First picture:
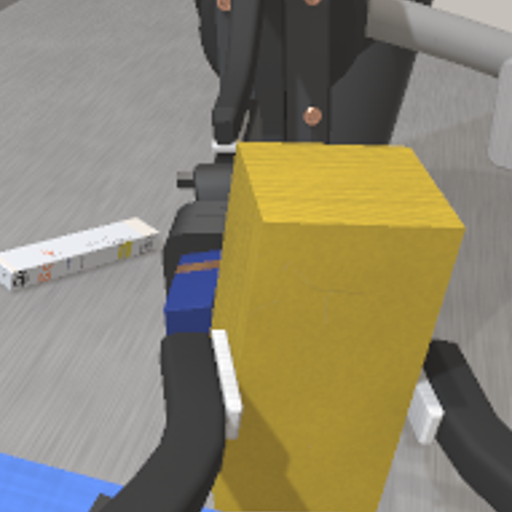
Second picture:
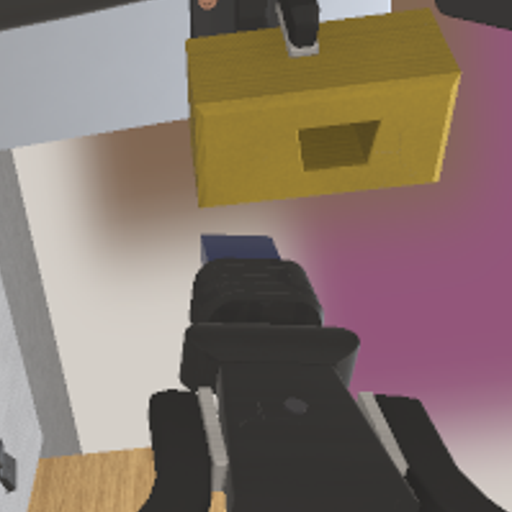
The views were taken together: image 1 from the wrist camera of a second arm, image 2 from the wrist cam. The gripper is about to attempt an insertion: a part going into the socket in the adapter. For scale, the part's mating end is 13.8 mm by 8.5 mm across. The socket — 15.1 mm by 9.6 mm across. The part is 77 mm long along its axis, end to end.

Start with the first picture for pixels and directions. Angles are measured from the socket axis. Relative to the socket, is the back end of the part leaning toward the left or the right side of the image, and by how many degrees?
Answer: Toward the right side, 15 degrees

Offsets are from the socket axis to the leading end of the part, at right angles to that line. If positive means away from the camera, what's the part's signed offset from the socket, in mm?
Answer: +15.7 mm

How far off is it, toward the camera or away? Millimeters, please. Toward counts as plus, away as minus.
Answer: -15.7 mm

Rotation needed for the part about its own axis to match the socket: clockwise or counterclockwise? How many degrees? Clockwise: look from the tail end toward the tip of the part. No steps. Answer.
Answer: Counterclockwise, 10 deg
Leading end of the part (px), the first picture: (189, 337)
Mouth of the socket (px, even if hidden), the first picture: (296, 271)
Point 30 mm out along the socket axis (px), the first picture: (265, 184)
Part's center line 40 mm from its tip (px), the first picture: (222, 225)
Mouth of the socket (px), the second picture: (337, 147)
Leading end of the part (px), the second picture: (232, 254)
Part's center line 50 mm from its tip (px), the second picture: (281, 398)
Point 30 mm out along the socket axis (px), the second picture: (368, 251)
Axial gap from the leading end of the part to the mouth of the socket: 12.4 mm
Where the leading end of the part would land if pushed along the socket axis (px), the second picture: (225, 214)
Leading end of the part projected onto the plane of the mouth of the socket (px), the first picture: (196, 379)
